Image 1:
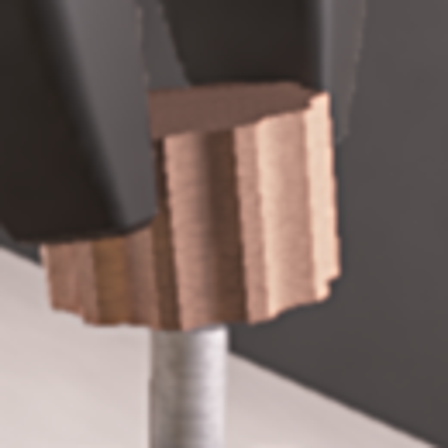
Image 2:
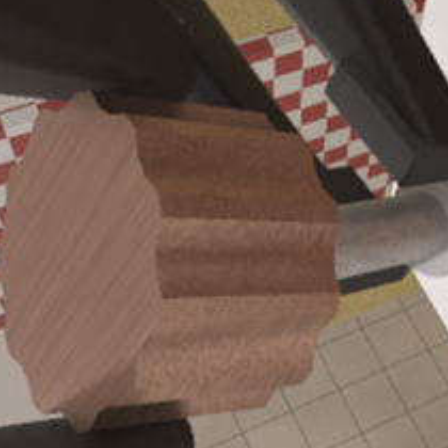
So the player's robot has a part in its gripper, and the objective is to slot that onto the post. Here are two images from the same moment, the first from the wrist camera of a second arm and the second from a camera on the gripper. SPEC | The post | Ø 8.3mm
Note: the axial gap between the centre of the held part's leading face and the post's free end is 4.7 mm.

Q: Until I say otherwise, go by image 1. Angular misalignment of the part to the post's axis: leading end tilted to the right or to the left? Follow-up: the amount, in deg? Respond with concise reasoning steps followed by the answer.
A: Leading end at [189, 284]
10 mm back along its center line: [181, 195]
If it were straight, that would be at [190, 193]
The difference has a component of 9.1 px to the left
At about 9.41 px/mm, that's 9.1 / 9.41 = 1.0 mm
Its rear end leans asin(1.0 / 10) = 6° that way, so its leading end points to the right
So: Right, 6 deg
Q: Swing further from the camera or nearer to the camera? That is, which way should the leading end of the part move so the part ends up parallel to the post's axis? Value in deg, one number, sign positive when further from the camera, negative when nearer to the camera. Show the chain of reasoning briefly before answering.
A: If it were straight, the part would be seen about 81° from end-on
It's seen about 73° from end-on
Its rear end leans 81 - 73 = 8° nearer to the camera, so its leading end points further from the camera
So: -8
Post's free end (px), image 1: [187, 326]
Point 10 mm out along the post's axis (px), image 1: [188, 235]
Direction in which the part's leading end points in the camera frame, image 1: [0.13, 0.95, 0.27]
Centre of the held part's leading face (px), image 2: [245, 260]
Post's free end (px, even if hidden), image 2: [281, 253]
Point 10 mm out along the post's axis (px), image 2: [203, 269]
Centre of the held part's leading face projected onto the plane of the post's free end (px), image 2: [280, 253]
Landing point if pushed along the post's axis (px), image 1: [188, 326]
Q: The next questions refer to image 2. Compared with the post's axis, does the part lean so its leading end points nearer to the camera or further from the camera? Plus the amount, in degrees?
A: Further, 2 deg
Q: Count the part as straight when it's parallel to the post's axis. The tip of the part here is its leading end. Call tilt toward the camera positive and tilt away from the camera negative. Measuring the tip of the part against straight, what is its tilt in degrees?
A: -2°
